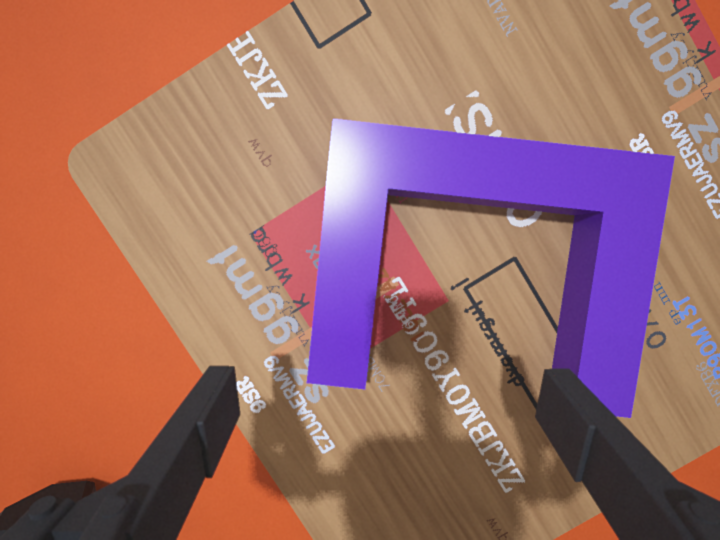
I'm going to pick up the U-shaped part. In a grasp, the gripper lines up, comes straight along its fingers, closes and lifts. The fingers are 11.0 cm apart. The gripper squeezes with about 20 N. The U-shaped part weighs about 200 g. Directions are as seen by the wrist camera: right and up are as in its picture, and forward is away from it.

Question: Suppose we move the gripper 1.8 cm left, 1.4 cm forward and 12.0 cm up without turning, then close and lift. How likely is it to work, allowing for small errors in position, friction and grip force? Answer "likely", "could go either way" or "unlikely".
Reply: unlikely

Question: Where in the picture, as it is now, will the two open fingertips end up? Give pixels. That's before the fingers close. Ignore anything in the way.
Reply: (205, 82) and (477, 84)

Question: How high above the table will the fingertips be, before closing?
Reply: 4.0 cm
